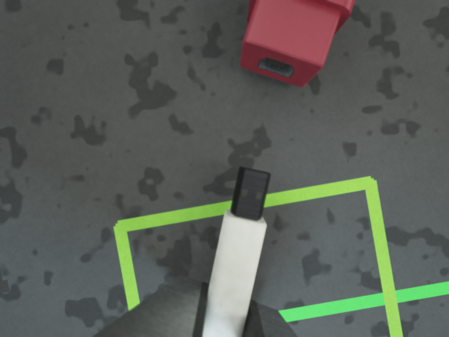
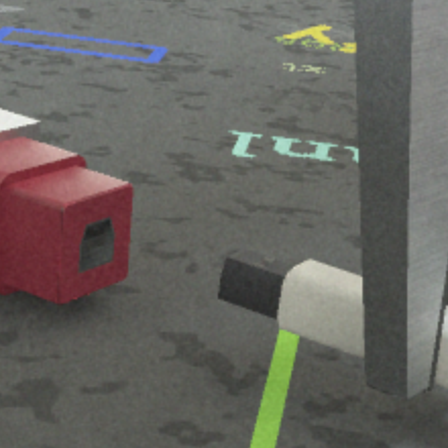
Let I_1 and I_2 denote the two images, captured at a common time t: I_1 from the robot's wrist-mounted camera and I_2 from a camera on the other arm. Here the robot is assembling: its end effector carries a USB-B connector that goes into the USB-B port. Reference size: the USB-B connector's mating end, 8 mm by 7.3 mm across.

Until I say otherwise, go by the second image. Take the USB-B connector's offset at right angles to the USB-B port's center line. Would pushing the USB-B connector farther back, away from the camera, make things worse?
Yes
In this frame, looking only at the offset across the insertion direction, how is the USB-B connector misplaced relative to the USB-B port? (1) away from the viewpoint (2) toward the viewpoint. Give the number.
1
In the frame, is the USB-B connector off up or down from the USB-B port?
up
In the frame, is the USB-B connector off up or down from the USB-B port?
up
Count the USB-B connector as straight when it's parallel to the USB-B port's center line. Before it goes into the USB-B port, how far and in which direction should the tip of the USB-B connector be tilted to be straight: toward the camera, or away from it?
7° away from the camera
